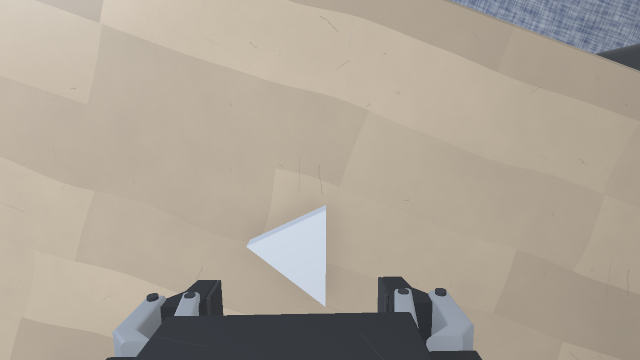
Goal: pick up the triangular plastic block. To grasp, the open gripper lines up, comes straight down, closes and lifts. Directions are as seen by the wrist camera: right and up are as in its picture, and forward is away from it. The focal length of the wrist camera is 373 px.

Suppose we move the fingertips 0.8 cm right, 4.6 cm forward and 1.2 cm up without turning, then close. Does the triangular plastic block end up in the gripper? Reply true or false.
false

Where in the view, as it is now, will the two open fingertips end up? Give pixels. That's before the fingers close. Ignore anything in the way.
(256, 257) and (379, 255)
